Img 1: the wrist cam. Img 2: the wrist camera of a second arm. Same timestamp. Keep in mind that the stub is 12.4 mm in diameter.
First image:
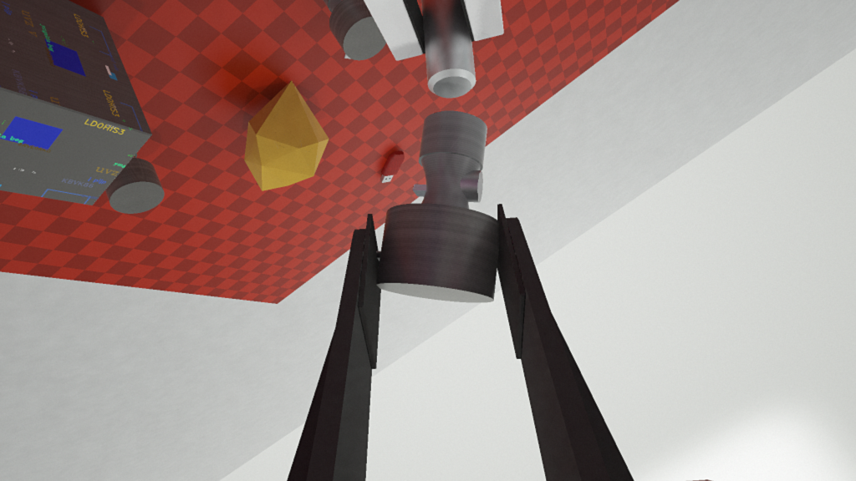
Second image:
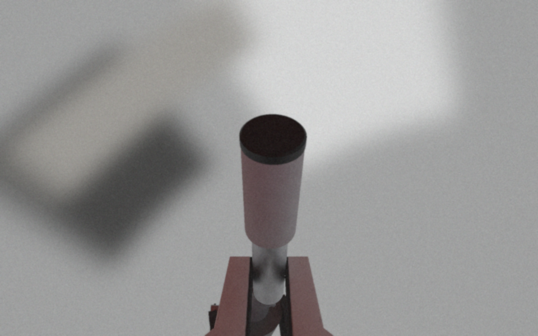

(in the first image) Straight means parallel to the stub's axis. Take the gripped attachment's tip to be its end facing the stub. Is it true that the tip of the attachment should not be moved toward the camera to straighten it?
Yes
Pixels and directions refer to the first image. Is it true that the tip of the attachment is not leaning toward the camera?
No
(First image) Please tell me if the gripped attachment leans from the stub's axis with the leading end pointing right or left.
right
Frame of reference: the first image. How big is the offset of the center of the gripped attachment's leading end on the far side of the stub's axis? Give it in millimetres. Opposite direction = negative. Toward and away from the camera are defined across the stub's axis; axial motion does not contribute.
8.8
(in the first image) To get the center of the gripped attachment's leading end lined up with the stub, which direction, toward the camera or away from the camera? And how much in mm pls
8.8 mm toward
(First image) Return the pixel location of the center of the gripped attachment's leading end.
(455, 125)
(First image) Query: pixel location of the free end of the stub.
(452, 87)
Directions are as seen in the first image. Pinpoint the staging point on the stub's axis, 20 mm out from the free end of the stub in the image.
(458, 159)
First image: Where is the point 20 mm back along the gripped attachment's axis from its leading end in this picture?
(446, 195)
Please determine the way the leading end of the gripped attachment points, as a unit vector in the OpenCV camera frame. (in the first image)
[0.12, -0.97, 0.20]
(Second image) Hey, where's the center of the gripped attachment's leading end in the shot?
(264, 279)
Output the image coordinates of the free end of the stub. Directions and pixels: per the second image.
(268, 291)
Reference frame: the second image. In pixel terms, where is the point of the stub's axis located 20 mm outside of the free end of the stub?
(267, 312)
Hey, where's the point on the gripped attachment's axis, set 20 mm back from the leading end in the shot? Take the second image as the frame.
(255, 299)
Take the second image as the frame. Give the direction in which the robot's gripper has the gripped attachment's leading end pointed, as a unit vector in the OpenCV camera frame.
[0.22, -0.69, -0.69]
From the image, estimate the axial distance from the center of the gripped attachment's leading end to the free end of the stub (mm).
5.9
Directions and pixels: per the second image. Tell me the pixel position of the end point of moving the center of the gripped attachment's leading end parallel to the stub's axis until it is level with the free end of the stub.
(264, 272)
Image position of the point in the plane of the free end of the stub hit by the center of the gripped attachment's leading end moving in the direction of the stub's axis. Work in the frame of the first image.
(453, 105)
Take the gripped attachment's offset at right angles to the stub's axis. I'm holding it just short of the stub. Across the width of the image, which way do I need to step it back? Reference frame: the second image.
To the right.
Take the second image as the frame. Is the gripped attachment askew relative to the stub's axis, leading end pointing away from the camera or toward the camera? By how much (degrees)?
0°
